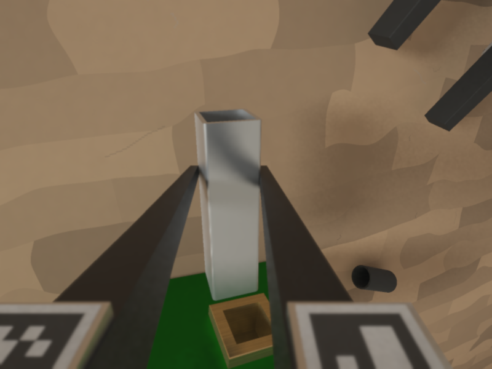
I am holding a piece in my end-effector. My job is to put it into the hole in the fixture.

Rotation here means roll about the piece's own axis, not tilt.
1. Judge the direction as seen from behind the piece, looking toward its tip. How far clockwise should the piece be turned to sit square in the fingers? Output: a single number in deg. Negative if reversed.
16.9
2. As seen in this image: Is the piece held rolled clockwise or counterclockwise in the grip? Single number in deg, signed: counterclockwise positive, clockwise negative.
16.9
